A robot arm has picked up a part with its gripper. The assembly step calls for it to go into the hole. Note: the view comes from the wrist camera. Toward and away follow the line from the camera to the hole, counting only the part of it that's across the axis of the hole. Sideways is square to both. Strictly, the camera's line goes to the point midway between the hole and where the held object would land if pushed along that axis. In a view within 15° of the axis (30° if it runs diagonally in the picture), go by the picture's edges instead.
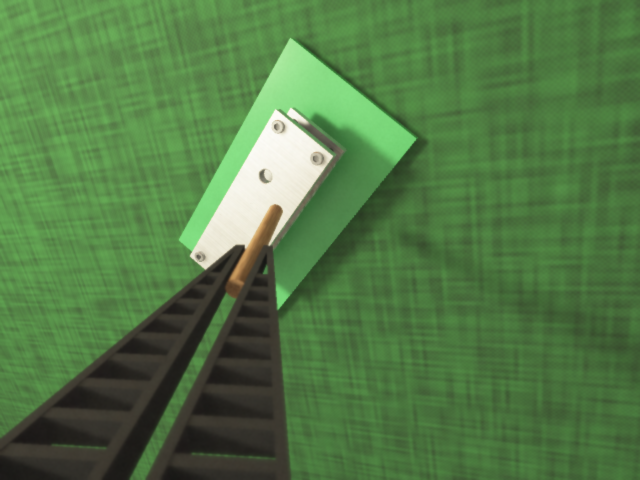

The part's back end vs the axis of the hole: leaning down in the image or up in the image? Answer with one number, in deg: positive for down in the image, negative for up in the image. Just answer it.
10
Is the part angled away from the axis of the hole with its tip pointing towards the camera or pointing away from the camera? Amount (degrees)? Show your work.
Tip at (275, 211)
50 mm back along its center line: (251, 258)
If it were straight, that would be at (216, 248)
The difference has a component of 22.7 px towards the camera
At about 2.25 px/mm, that's 22.7 / 2.25 = 10.1 mm
Its back end leans asin(10.1 / 50) = 12° that way, so its tip points away from the camera
Answer: 12° away
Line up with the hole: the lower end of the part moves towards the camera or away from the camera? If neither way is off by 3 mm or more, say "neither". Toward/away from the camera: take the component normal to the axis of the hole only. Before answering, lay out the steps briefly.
Tip at (275, 211), hole at (265, 176)
Gap along the axis ≈ 15.4 mm
Pushed straight in, it lands at (288, 202)
Its miss has a component of 8.3 px towards the camera
Scale that way ≈ 1.75 px/mm
Offset = 8.3 / 1.75 = 4.7 mm
Answer: away
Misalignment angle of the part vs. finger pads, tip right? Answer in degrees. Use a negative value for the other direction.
0
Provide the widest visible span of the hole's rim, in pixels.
14
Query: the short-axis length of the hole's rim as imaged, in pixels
12
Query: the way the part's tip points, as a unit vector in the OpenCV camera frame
[0.07, -0.40, 0.91]
